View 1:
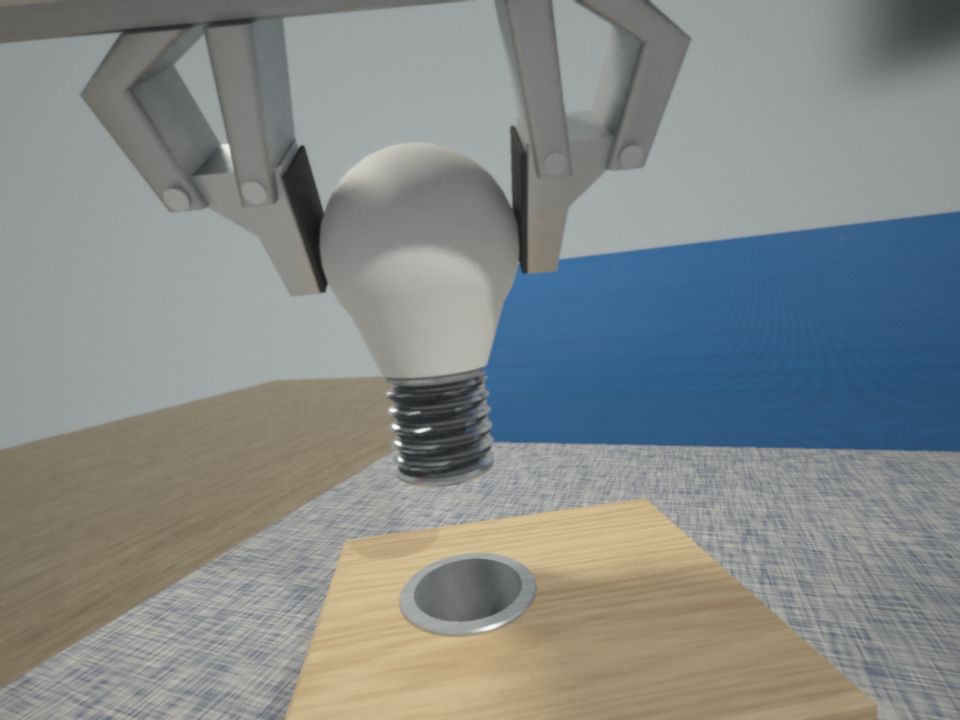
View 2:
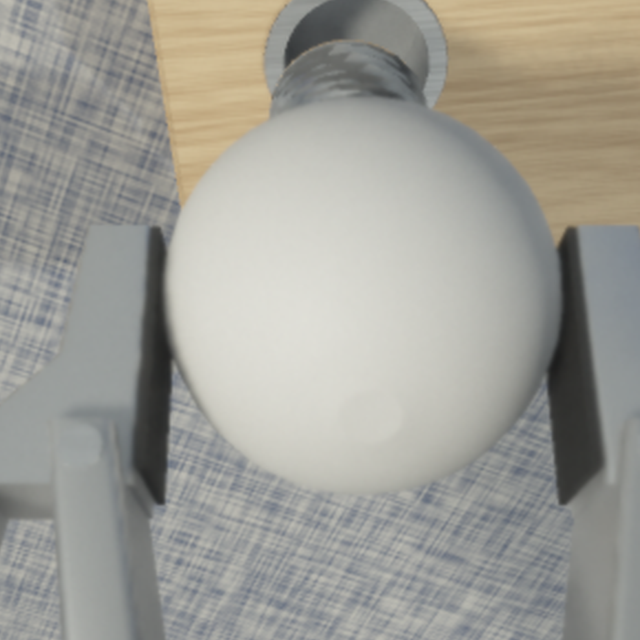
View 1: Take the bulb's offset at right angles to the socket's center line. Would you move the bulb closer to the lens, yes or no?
Yes

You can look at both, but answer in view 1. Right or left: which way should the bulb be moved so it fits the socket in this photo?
right

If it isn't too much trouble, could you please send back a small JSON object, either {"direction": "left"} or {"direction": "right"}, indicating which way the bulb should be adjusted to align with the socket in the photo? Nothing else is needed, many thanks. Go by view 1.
{"direction": "right"}
